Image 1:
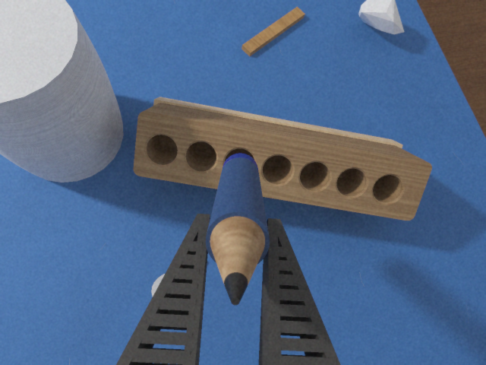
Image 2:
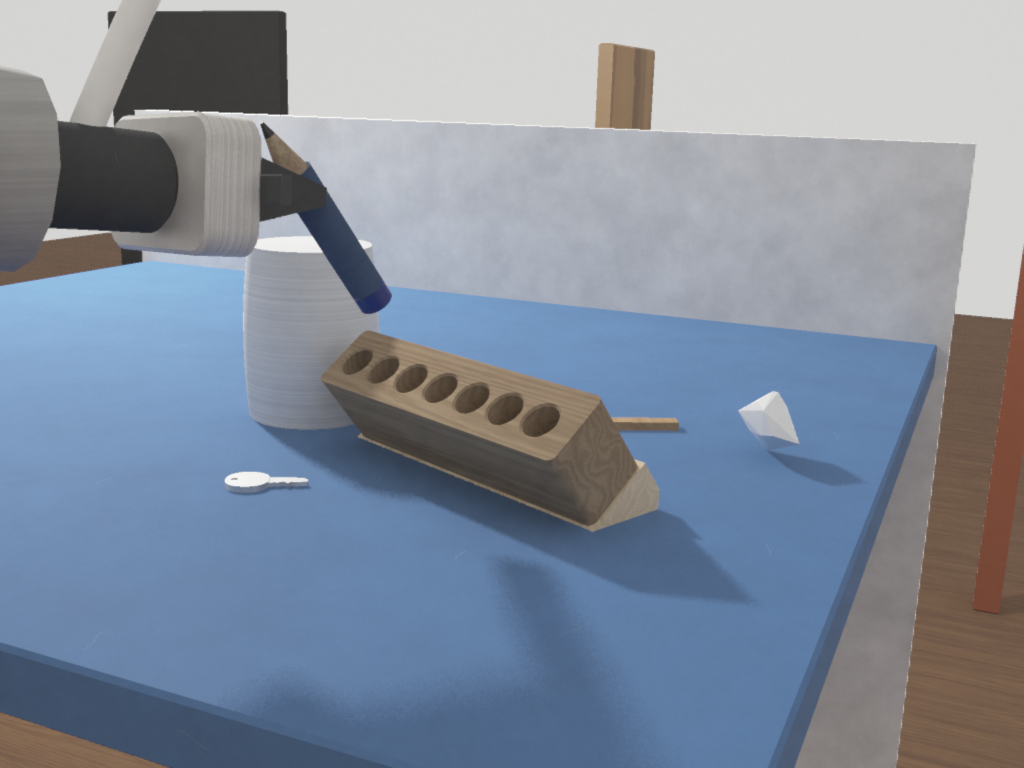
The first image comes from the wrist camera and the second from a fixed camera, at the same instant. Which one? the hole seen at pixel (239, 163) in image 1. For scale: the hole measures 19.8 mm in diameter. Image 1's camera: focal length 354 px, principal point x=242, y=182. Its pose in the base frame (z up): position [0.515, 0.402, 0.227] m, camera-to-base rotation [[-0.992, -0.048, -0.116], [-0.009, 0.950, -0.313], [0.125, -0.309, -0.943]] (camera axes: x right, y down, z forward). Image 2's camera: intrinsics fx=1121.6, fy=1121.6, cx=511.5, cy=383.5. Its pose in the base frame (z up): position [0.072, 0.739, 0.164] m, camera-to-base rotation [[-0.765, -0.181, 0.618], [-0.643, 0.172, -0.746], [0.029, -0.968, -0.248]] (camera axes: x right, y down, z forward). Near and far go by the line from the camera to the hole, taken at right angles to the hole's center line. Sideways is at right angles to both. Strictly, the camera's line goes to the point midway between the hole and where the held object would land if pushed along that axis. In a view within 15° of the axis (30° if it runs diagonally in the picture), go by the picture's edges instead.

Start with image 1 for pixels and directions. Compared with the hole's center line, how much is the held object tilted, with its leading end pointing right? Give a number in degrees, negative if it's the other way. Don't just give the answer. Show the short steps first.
Leading end at x=240, y=170
50 mm back along its center line: x=239, y=203
If it were straight, that would be at x=241, y=208
The difference has a component of 2.8 px left
At about 2.65 px/mm, that's 2.8 / 2.65 = 1.1 mm
Its back end leans asin(1.1 / 50) = 1° that way, so its leading end points right
Answer: +1
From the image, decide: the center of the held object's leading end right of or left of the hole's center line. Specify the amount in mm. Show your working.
Leading end at x=240, y=170, hole at x=239, y=163
Gap along the axis ≈ 46.8 mm
Pushed straight in, it lands at x=239, y=149
Its miss has a component of 0.3 px left
Scale that way ≈ 1.56 px/mm
Offset = 0.3 / 1.56 = 0.2 mm
Answer: Left, 0.2 mm
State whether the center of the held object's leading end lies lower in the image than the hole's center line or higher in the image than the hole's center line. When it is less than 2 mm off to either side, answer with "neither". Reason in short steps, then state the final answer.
Leading end at x=240, y=170, hole at x=239, y=163
Gap along the axis ≈ 46.8 mm
Pushed straight in, it lands at x=239, y=149
Its miss has a component of 14.4 px up in the image
Scale that way ≈ 1.52 px/mm
Offset = 14.4 / 1.52 = 9.5 mm
Answer: Higher
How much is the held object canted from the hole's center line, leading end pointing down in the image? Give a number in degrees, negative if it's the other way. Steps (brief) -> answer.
Leading end at x=240, y=170
50 mm back along its center line: x=239, y=203
If it were straight, that would be at x=241, y=208
The difference has a component of 5.2 px up in the image
At about 2.46 px/mm, that's 5.2 / 2.46 = 2.1 mm
Its back end leans asin(2.1 / 50) = 2° that way, so its leading end points down in the image
Answer: +2
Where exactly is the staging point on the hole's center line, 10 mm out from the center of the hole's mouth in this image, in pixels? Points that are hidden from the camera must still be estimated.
x=239, y=168
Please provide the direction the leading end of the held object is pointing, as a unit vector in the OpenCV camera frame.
[0.00, -0.28, 0.96]
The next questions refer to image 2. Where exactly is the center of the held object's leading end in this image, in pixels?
x=377, y=303
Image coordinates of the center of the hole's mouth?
x=410, y=378
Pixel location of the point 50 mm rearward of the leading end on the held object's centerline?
x=328, y=227
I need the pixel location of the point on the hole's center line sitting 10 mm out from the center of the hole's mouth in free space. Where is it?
x=401, y=365
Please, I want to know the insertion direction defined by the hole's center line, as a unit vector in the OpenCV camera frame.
[0.42, 0.68, 0.60]
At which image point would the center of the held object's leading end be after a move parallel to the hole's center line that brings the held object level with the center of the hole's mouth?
x=419, y=365
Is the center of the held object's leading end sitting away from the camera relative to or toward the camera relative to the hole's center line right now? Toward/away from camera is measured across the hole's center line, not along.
Away
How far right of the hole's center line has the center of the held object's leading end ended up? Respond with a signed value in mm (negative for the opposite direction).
+7.8
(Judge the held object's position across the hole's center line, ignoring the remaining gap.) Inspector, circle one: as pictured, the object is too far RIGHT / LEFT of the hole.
Right
